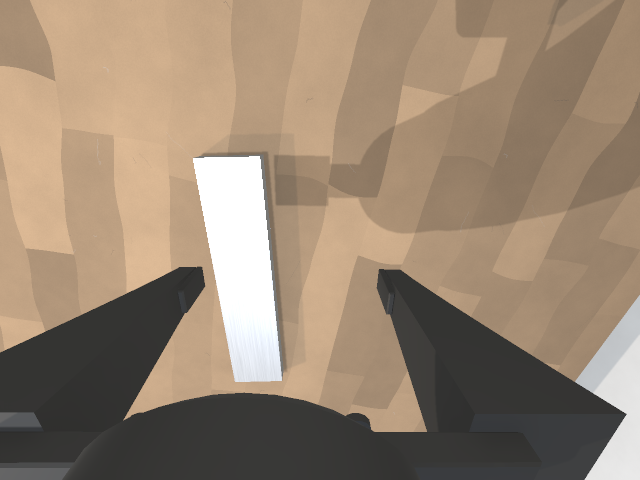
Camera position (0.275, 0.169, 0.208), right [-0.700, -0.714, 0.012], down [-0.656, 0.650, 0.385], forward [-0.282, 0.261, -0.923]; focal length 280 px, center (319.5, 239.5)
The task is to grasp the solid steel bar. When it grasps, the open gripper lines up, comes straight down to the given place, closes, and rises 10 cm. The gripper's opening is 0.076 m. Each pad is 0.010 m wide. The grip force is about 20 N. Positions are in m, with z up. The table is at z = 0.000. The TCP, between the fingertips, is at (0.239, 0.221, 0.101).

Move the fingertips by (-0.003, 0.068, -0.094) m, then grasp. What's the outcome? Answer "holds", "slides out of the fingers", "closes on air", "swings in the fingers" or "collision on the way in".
holds

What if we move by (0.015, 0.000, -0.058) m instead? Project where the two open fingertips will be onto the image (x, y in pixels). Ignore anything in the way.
(218, 213) and (342, 215)

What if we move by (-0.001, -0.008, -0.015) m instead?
(227, 250) and (384, 252)

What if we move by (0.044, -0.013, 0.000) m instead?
(130, 185) and (329, 188)

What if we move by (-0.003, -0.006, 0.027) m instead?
(192, 310) and (411, 312)
